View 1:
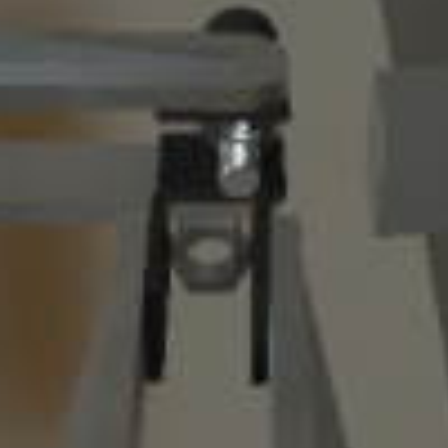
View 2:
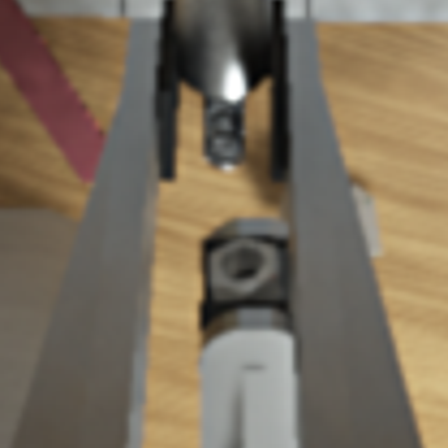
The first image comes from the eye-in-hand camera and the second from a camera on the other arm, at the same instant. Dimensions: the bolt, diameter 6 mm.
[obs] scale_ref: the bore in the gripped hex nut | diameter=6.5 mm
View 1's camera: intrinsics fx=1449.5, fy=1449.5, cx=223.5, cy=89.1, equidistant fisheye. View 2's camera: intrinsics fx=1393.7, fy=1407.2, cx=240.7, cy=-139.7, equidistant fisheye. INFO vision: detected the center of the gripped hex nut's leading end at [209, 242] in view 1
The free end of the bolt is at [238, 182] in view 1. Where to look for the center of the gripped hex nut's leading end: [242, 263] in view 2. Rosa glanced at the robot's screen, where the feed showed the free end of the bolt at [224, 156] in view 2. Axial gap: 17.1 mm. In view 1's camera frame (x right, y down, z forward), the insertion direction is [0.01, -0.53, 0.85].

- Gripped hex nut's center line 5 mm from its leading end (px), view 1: [210, 261]
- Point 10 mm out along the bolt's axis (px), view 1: [238, 225]
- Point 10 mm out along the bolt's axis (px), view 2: [224, 209]
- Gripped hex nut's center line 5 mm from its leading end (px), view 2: [247, 285]
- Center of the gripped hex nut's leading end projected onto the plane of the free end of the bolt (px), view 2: [242, 174]
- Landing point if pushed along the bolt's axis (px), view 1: [212, 167]
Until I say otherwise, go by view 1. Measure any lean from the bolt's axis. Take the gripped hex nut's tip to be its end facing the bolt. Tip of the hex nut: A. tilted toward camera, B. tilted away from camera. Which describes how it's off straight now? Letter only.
B
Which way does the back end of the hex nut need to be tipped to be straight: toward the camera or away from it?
The back end needs to be tipped away from the camera.
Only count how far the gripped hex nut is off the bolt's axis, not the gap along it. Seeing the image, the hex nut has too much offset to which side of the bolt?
The left
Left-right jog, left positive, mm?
-4 mm
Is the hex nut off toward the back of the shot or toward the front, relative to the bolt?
Toward the front
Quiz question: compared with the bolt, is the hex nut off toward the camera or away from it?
Toward it
